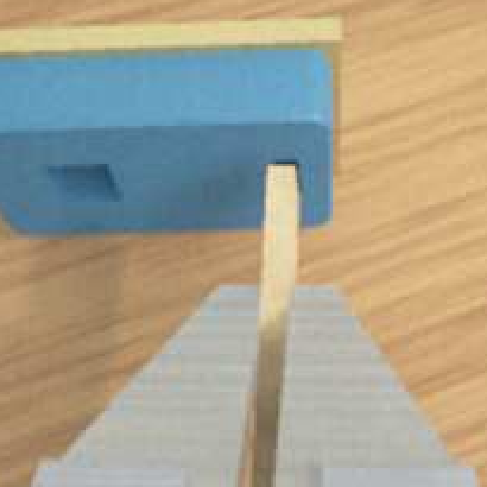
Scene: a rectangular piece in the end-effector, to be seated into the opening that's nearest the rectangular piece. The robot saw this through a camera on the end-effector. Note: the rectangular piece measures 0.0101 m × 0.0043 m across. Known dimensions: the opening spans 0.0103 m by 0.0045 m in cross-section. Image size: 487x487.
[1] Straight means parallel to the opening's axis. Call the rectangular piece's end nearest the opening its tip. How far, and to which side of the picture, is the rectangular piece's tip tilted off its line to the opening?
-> 2.4° to the right
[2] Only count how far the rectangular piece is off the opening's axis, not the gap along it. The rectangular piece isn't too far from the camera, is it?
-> No, it isn't.
